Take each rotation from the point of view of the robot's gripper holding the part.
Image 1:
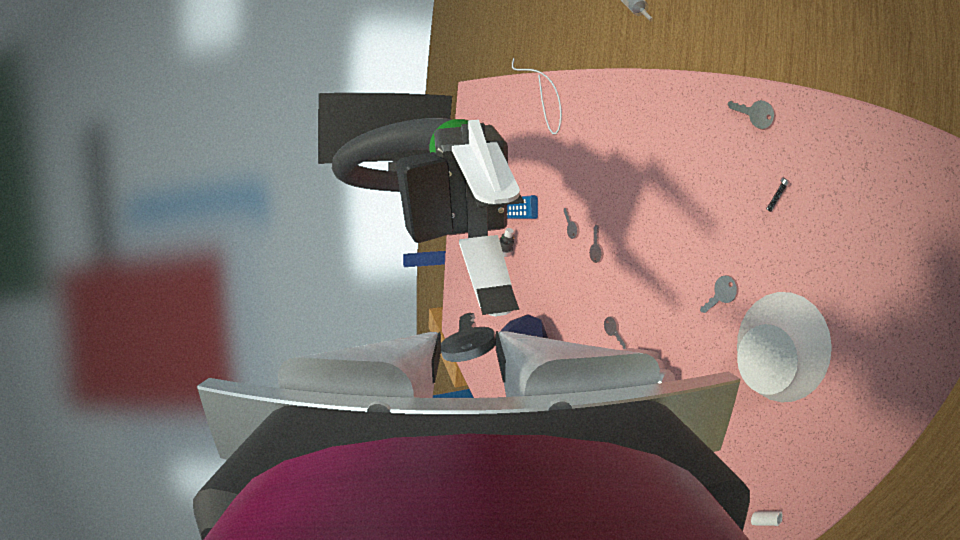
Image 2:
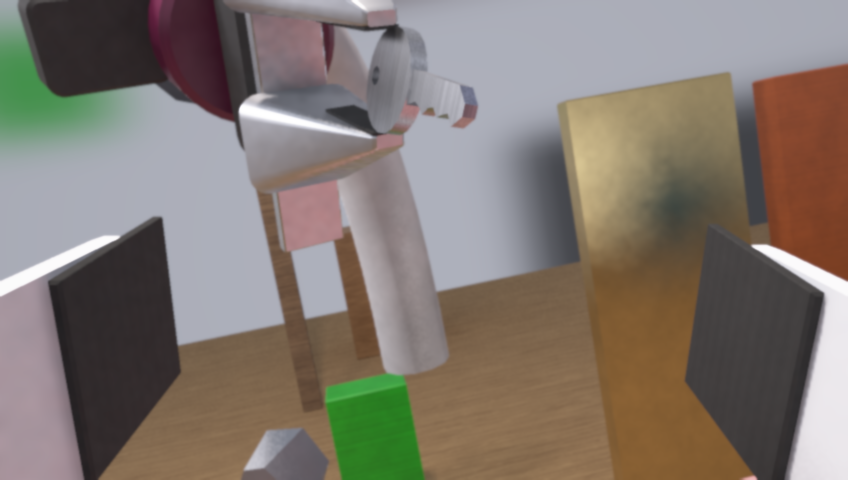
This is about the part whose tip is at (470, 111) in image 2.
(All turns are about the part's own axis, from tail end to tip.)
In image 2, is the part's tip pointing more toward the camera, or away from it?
toward

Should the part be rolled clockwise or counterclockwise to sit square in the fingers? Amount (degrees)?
clockwise, 15°
